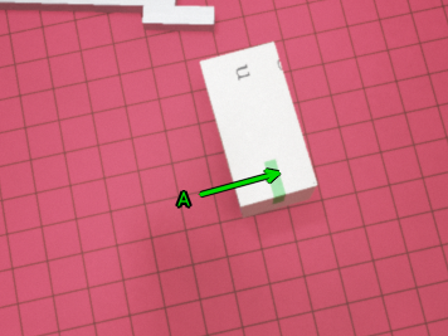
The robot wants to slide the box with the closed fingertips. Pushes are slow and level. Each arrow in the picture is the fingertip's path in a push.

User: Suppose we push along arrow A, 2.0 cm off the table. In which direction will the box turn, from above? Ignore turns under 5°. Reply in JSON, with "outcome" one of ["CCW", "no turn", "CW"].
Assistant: {"outcome": "CCW"}
